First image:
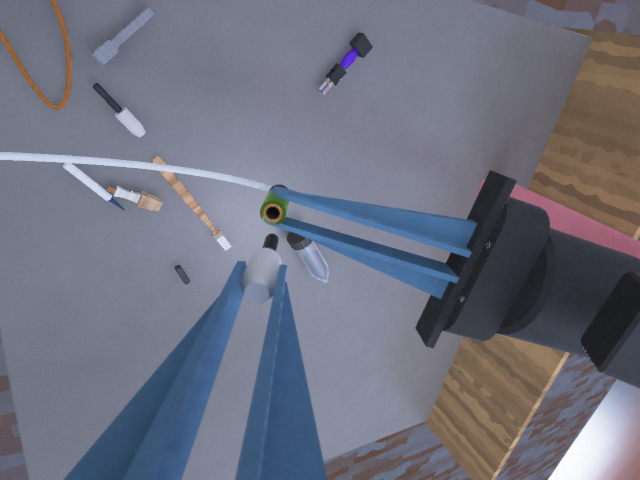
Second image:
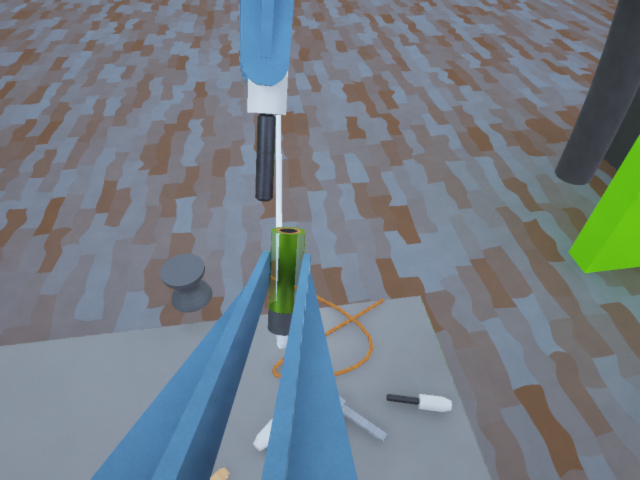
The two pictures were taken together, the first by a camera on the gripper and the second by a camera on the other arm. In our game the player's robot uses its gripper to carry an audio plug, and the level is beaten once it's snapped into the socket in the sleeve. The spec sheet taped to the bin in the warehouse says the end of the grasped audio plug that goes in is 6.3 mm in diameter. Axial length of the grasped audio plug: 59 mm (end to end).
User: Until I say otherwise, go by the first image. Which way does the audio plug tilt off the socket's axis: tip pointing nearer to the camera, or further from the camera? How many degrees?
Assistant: 0.0°
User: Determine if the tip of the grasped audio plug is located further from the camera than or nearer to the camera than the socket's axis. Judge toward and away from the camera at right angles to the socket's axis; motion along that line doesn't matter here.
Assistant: Further
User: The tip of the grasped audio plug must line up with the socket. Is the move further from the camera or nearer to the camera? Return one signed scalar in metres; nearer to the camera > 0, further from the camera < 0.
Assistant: +0.0091
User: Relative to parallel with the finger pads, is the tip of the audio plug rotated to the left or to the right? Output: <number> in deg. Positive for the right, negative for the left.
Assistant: 0.0
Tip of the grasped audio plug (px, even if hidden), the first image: x=272, y=239
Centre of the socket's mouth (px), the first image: x=272, y=213
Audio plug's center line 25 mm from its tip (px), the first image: x=266, y=258
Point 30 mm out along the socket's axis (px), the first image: x=266, y=231
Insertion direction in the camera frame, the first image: [-0.02, -0.32, 0.95]
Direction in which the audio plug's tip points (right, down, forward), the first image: [-0.02, -0.32, 0.95]
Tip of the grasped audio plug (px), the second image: x=264, y=200
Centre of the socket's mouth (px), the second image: x=288, y=230
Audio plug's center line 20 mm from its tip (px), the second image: x=265, y=143
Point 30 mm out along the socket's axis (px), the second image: x=292, y=149
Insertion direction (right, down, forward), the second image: [-0.07, 0.96, 0.26]
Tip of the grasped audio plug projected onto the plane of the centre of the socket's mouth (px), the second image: x=262, y=231
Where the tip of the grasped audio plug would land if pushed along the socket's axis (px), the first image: x=274, y=231
